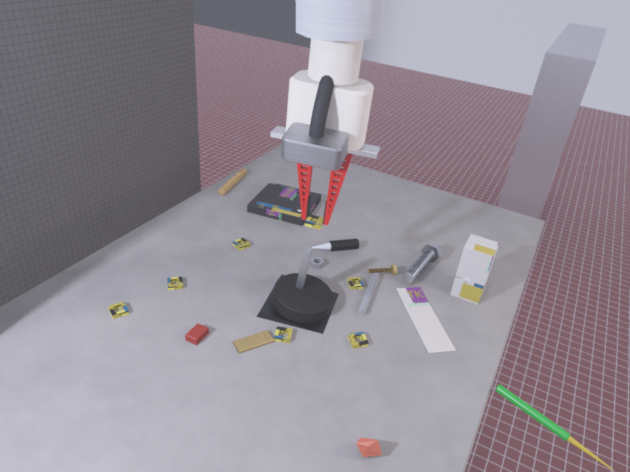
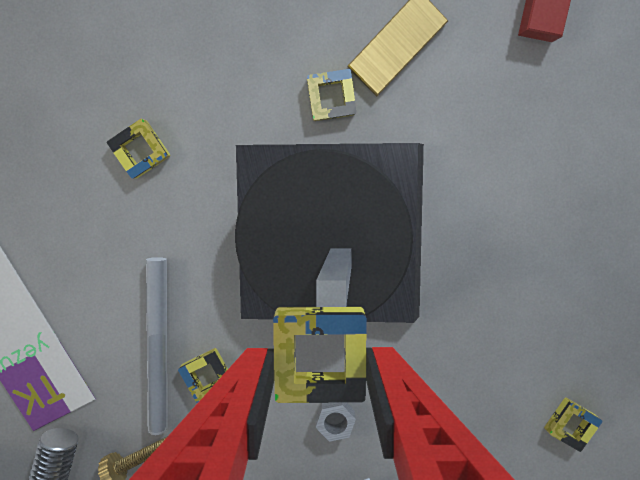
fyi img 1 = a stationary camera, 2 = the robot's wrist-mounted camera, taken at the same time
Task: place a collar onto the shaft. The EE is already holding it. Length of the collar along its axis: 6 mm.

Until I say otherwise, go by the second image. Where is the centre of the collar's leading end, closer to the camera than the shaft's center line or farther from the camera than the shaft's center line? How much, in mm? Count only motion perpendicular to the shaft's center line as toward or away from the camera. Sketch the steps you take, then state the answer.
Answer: The second image: leading end at (320, 348), shaft at (331, 294)
The first image: leading end at (314, 224), shaft at (308, 249)
Let g be the gap along the axis, d the offset away from the second image's camera, and s the offset to the right in the second image
s ≈ 0.7 mm
In the second image it looks 11.5 mm out along the axis: 0.26 g + 0.96 d - 0.01 s = 11.5
In the first image it looks 28.6 mm out along the axis: 0.81 g + 0.53 d + 0.23 s = 28.6
Solving: g = 33.1 mm, d = 3.0 mm
Answer: Farther, 3.0 mm
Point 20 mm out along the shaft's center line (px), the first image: (311, 234)
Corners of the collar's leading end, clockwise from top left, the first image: (309, 218), (324, 222), (320, 230), (304, 226)
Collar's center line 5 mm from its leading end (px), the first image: (315, 220)
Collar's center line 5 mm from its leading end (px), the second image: (320, 358)
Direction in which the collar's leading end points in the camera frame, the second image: [0.00, -0.14, 0.99]
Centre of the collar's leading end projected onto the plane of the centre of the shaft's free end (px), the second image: (330, 305)
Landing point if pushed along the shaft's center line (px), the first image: (309, 247)
